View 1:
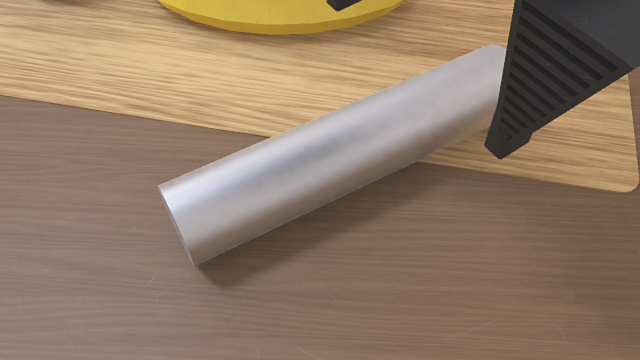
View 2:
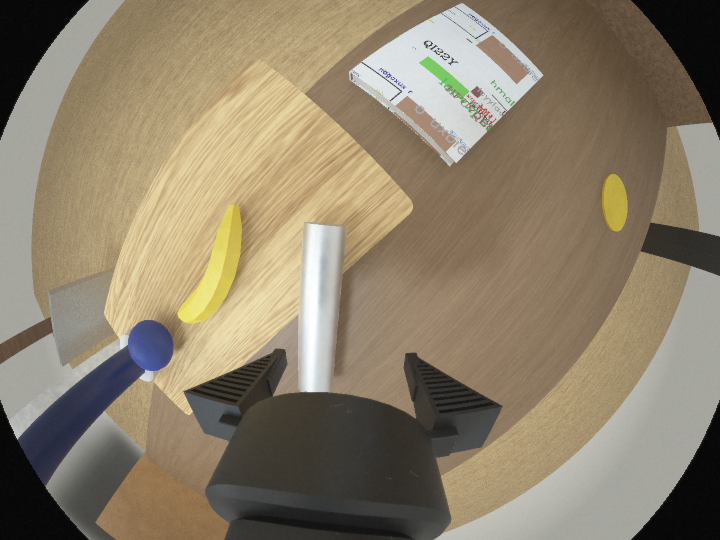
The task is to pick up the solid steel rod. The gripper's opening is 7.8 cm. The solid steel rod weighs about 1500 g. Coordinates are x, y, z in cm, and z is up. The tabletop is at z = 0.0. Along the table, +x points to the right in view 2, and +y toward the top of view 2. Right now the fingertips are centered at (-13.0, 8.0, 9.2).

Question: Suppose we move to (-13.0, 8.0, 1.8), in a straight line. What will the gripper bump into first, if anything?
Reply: The solid steel rod
